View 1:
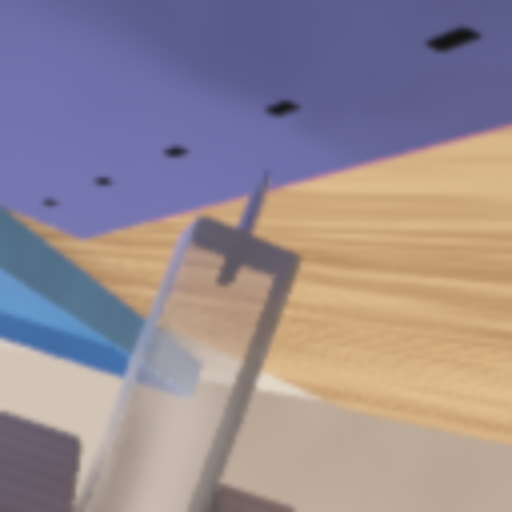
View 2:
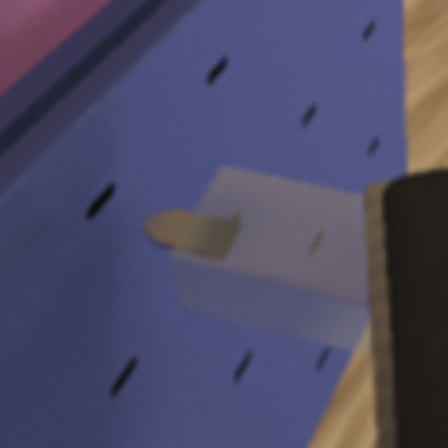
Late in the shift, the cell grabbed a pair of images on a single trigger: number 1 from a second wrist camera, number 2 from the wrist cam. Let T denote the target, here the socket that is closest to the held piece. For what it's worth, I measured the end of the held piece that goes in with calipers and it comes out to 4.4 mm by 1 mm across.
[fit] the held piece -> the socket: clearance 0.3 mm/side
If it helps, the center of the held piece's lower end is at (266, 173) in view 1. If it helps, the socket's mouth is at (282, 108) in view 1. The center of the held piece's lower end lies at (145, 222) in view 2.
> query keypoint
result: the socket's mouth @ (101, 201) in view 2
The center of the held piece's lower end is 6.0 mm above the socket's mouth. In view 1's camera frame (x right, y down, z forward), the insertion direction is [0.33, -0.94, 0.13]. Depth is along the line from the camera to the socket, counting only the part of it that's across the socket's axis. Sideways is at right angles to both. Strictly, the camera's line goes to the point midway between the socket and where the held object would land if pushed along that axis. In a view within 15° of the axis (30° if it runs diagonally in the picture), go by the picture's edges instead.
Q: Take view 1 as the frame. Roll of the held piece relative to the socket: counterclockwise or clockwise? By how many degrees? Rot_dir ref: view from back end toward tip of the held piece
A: 13° counterclockwise
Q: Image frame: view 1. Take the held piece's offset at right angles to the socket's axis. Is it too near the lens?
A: Yes
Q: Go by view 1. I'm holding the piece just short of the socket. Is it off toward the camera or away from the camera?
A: It's off toward the camera.
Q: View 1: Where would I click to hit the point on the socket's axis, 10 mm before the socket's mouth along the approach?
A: (243, 221)
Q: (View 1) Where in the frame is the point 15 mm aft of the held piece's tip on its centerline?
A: (200, 345)
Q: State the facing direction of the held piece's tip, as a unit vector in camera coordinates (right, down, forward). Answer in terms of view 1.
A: [0.36, -0.92, 0.15]
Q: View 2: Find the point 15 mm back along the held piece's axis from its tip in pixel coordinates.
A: (283, 254)
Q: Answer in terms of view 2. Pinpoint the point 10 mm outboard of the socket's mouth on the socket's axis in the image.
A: (189, 218)
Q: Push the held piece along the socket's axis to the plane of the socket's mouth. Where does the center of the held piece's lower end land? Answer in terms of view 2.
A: (92, 211)
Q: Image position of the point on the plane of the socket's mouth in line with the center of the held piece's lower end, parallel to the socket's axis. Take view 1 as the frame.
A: (289, 105)
